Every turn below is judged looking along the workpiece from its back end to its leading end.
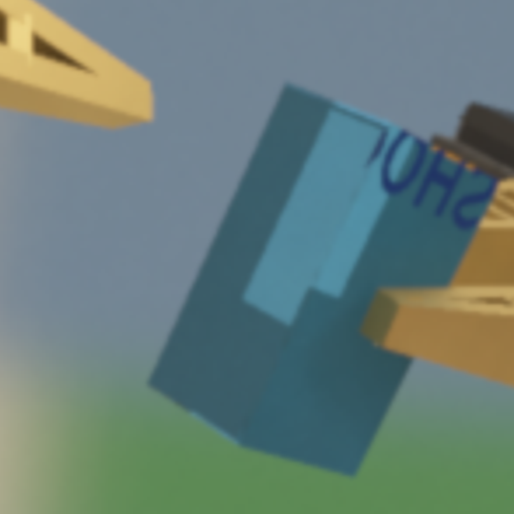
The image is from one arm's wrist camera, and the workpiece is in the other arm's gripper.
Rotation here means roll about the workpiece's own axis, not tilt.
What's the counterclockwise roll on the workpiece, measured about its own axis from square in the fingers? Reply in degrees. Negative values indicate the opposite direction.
-5
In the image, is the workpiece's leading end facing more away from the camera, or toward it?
toward
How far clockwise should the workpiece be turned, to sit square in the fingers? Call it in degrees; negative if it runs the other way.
-5
